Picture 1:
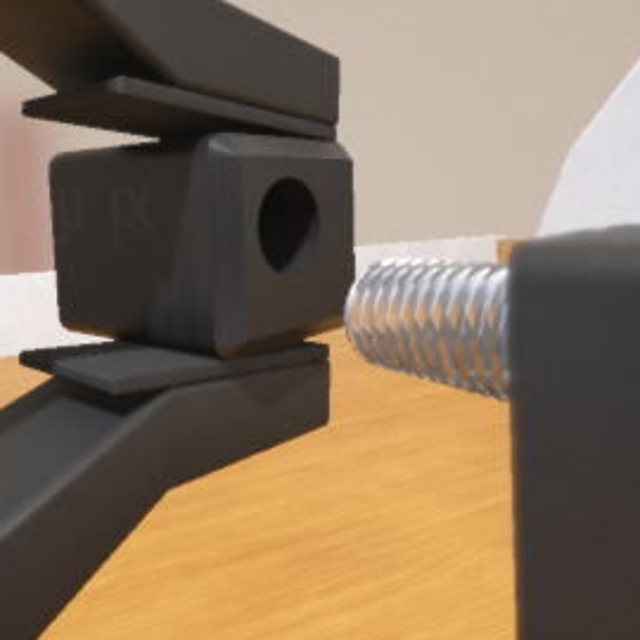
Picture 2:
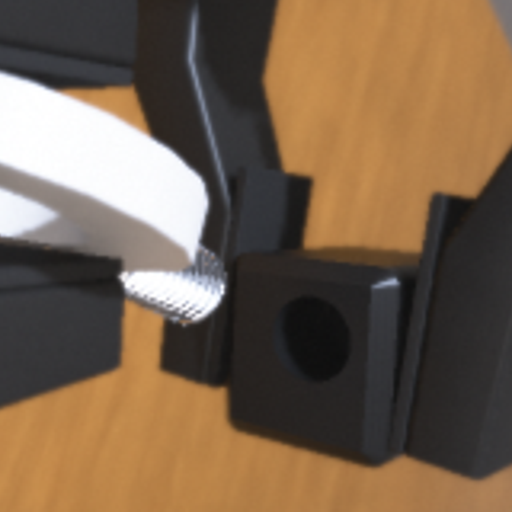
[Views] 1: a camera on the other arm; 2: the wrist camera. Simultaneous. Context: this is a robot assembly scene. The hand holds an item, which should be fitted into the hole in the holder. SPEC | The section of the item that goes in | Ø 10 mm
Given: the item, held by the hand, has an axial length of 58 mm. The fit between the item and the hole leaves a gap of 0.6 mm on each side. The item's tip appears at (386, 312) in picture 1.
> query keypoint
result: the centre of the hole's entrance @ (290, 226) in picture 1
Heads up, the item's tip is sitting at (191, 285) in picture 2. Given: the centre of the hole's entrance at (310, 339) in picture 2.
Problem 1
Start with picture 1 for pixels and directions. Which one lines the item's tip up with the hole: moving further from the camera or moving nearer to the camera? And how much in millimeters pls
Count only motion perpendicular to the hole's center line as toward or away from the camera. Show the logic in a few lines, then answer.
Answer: Picture 1: tip at (386, 312), hole at (290, 226)
Picture 2: tip at (191, 285), hole at (310, 339)
Let g be the gap along the axis, d the offset away from picture 1's camera, and s the offset downward in picture 1
s ≈ 8.1 mm
In picture 1 it looks 8.6 mm out along the axis: 0.78 g + 0.63 d - 0.04 s = 8.6
In picture 2 it looks -9.2 mm across the axis (down is positive): 0.89 d - 0.46 s = -9.2
Solving: g = 16.4 mm, d = -6.2 mm
Final answer: 6.2 mm further

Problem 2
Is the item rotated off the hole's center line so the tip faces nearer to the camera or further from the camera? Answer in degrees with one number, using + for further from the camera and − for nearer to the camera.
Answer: +20

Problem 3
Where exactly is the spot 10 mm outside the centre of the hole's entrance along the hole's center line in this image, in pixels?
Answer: (365, 227)

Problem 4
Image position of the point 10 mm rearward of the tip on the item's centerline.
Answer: (470, 325)

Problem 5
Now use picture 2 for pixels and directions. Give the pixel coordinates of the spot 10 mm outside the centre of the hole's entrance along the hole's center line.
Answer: (269, 347)

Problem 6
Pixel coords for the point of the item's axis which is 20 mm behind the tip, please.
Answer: (93, 234)

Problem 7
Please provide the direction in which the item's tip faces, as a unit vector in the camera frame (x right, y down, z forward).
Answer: [0.61, 0.33, 0.72]

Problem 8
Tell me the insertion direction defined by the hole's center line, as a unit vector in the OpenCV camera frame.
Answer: [0.69, 0.00, 0.72]

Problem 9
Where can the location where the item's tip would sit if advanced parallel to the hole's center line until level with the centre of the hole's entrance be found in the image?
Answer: (264, 277)

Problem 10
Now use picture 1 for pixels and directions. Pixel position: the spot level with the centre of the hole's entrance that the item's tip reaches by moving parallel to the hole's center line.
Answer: (249, 299)
